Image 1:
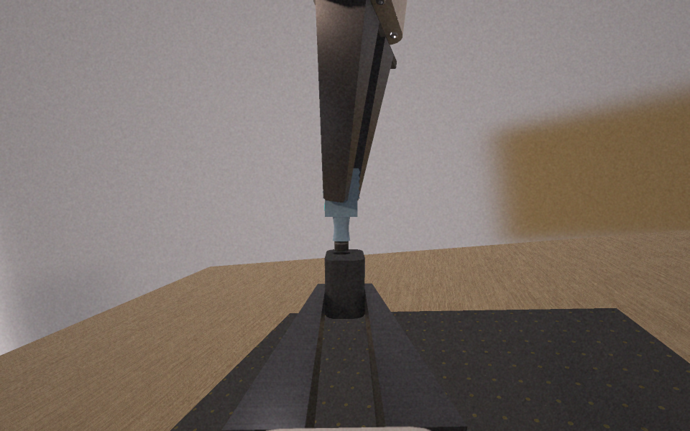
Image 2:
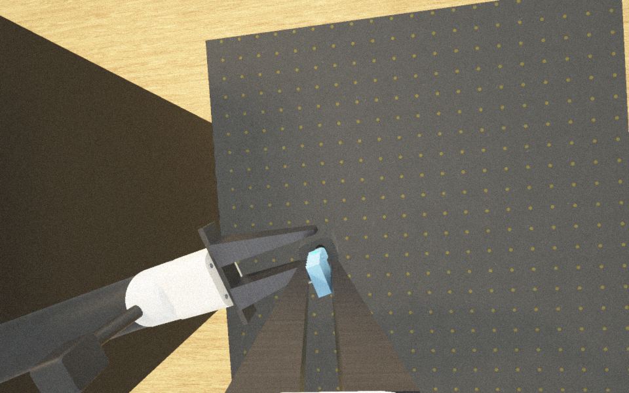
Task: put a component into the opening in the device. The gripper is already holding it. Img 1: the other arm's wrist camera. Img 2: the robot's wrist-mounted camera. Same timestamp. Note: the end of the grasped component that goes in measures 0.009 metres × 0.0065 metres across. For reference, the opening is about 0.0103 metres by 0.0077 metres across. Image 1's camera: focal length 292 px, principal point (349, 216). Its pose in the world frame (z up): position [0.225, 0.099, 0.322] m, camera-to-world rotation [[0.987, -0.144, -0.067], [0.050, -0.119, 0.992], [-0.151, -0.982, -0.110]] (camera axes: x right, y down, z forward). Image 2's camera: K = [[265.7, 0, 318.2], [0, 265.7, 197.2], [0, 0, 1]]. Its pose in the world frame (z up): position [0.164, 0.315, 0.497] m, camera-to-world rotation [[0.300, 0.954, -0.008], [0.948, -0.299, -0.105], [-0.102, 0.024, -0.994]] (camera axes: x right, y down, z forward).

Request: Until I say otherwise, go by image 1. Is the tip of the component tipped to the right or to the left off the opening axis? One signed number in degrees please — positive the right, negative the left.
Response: 0
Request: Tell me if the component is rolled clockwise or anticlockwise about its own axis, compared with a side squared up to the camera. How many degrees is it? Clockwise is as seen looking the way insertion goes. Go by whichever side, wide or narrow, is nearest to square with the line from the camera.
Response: Can't tell exactly from this view: somewhere between 25° clockwise and 8° anticlockwise. I'd look again from closer, or from another side.
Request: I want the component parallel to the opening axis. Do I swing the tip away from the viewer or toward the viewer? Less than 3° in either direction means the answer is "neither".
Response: neither
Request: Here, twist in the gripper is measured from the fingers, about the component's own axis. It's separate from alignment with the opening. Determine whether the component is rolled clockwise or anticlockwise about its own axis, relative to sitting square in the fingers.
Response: anticlockwise
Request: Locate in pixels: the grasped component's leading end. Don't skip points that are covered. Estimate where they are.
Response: (341, 250)
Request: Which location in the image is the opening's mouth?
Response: (341, 253)
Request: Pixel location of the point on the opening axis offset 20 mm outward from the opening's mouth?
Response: (341, 221)
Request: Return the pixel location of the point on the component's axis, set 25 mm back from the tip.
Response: (341, 211)
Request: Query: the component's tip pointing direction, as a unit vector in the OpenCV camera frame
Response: [0.00, 1.00, 0.10]
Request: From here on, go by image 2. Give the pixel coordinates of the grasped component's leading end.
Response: (321, 251)
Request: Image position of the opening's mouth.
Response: (321, 250)
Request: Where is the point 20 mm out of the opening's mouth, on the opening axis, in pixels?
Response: (320, 260)
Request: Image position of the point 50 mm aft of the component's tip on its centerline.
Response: (319, 280)
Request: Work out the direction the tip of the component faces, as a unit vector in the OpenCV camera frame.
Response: [0.03, -0.16, 0.99]
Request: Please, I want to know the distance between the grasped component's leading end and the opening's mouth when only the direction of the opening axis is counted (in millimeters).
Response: 1.8 mm
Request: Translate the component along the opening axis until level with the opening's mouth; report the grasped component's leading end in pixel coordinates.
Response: (321, 250)
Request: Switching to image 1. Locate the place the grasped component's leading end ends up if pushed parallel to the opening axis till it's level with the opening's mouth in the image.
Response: (341, 253)
